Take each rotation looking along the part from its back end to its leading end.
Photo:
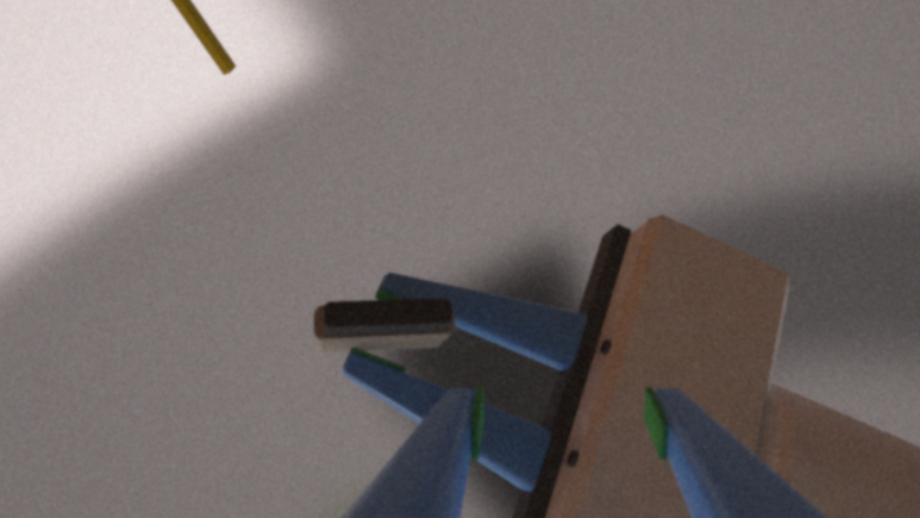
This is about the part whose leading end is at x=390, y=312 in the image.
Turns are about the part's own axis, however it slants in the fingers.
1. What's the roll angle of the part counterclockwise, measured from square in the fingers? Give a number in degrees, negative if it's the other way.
-25
